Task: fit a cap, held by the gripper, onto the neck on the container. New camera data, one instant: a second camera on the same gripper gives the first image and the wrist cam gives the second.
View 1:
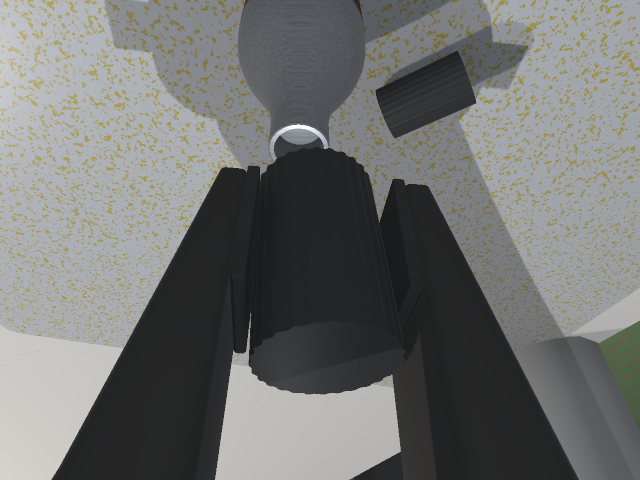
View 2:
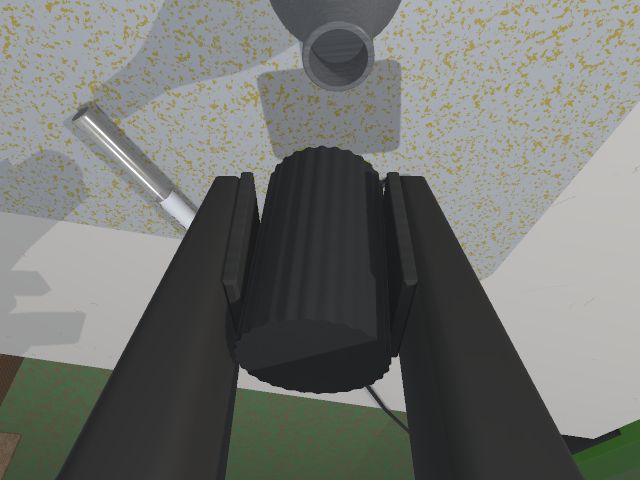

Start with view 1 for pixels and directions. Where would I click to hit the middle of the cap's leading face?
(314, 193)
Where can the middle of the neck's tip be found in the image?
(299, 149)
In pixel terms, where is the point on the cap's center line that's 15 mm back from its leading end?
(320, 270)
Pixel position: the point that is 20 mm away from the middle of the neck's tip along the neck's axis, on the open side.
(297, 219)
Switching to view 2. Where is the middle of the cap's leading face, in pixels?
(325, 192)
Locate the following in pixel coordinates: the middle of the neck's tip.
(338, 59)
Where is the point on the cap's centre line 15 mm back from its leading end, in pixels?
(319, 269)
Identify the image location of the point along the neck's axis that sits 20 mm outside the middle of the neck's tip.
(340, 125)
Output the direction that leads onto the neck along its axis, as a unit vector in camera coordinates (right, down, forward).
[0.01, -0.74, 0.67]
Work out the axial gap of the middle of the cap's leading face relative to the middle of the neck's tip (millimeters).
24
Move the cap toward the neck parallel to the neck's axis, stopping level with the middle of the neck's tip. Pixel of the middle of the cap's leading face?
(326, 108)
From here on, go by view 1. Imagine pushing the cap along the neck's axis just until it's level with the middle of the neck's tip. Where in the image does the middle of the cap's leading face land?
(313, 109)
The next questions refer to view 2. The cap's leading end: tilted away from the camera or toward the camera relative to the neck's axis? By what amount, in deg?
0°
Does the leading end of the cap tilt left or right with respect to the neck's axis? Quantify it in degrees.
3° right
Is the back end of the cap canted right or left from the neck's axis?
Left
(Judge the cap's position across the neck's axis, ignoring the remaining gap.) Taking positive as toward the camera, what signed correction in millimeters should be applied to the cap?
+10 mm
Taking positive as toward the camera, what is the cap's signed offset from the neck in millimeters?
-10 mm
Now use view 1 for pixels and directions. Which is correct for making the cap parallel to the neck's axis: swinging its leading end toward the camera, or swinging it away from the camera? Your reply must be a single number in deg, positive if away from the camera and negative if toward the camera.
0
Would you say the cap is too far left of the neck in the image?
No
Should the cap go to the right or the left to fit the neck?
It should go to the left.
